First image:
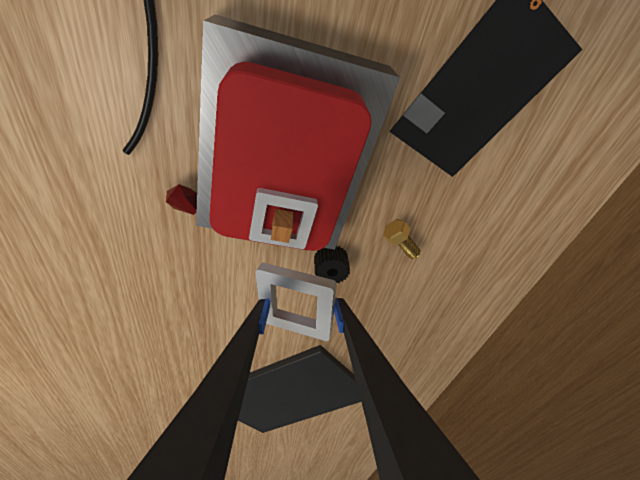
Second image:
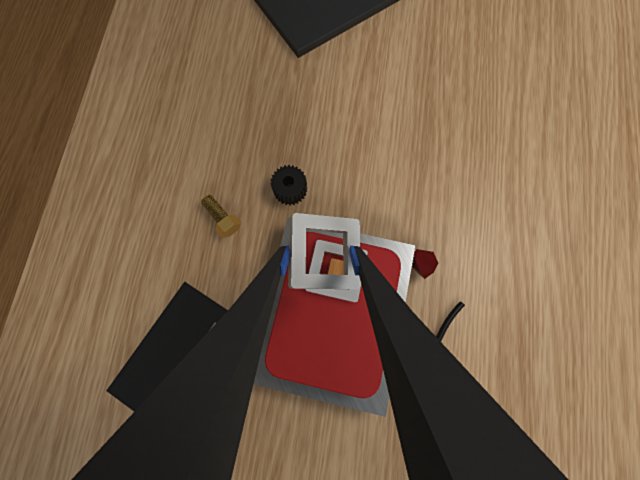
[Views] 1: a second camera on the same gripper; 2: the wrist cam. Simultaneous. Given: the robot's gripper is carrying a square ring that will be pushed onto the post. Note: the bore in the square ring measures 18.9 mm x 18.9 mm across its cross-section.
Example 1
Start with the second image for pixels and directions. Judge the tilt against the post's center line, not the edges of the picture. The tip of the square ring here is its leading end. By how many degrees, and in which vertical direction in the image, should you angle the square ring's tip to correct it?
3° down
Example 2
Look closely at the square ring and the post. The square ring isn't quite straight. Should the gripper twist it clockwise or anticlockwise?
clockwise
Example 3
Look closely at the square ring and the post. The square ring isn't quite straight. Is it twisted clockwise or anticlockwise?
anticlockwise
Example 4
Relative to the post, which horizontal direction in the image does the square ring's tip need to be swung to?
Right
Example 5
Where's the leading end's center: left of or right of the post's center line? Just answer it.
Left
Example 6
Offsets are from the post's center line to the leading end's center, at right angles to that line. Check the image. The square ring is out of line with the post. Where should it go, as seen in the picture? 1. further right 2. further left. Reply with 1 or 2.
1
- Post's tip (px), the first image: [281, 234]
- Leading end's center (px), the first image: [298, 298]
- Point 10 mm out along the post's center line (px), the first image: [280, 247]
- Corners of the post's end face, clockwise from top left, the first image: [273, 225], [292, 229], [288, 243], [270, 240]
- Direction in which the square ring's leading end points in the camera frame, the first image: [0.31, -0.56, 0.77]
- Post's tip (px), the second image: [337, 268]
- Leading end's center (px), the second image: [323, 253]
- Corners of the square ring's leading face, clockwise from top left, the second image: [289, 215], [354, 221], [355, 289], [287, 288]
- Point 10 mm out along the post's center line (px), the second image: [338, 265]
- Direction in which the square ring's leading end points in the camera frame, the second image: [-0.35, 0.15, 0.92]
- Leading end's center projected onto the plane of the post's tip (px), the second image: [322, 265]
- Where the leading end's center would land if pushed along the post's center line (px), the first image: [298, 236]
